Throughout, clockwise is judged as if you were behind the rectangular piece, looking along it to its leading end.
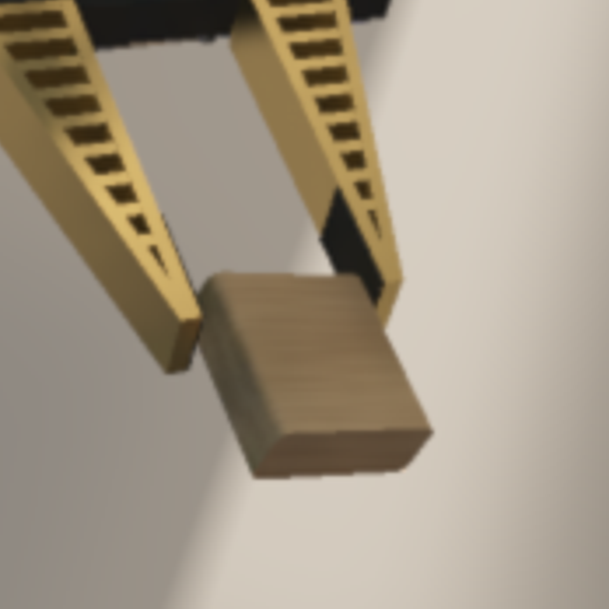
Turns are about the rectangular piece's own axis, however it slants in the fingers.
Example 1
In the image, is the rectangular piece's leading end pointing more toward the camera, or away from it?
Toward
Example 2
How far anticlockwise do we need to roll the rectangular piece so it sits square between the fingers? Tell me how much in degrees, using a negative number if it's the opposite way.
-17
